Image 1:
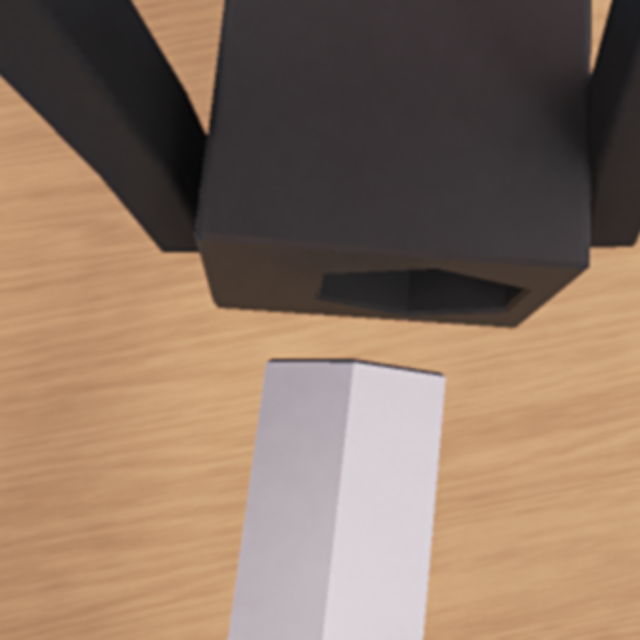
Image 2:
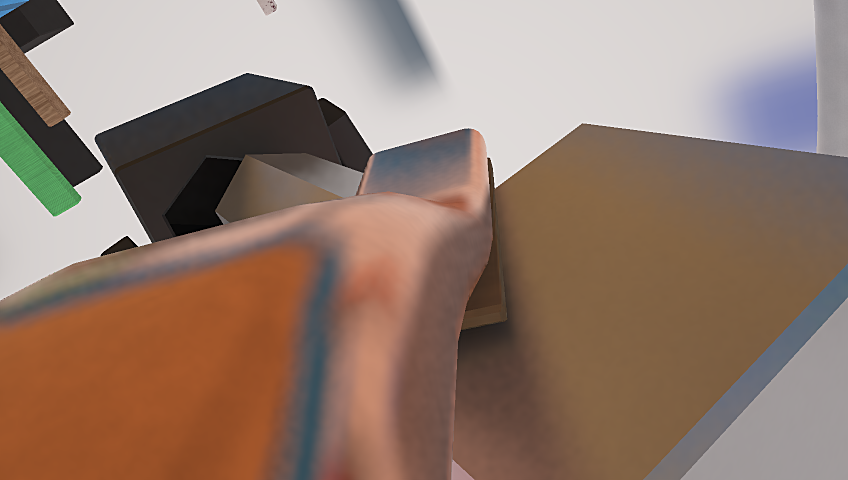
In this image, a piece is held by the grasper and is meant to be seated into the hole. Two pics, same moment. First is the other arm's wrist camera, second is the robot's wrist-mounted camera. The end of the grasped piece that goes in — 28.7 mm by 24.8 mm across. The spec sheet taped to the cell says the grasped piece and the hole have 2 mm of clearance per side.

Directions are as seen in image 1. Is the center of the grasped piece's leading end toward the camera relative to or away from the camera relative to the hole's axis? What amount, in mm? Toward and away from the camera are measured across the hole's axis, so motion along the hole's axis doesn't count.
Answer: 1.7 mm away
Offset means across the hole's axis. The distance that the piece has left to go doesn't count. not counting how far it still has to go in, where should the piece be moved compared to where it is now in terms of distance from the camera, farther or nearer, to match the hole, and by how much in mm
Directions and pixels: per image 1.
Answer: nearer, 1.7 mm
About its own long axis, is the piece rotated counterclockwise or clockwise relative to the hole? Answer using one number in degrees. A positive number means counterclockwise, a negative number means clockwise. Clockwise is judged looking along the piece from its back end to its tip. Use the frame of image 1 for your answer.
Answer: 6
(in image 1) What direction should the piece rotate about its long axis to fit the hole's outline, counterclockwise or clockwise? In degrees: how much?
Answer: 6 degrees clockwise
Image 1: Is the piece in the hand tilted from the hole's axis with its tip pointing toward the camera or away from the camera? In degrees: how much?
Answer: 1 degree toward
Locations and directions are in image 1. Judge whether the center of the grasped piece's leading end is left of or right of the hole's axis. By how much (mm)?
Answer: 8.2 mm left
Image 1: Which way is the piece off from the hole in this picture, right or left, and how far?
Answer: Left, 8.2 mm
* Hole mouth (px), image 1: (419, 294)
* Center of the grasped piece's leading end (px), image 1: (358, 371)
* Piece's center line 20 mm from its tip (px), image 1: (342, 515)
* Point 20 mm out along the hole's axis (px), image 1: (412, 432)
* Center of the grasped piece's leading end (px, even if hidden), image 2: (275, 206)
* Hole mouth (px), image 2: (236, 218)
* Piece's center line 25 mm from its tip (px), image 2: (318, 231)
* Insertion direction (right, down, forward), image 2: [-0.50, -0.27, 0.83]
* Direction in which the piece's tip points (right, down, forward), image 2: [-0.52, -0.24, 0.82]
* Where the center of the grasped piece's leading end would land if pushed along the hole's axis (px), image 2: (261, 195)
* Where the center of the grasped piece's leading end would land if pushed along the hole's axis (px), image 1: (364, 294)
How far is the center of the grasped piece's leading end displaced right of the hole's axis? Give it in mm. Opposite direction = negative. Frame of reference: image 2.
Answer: 6.7
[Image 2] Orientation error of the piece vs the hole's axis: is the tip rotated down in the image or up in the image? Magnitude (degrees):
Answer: 2 degrees down
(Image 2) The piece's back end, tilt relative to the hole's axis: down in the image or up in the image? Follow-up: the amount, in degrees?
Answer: 2 degrees up
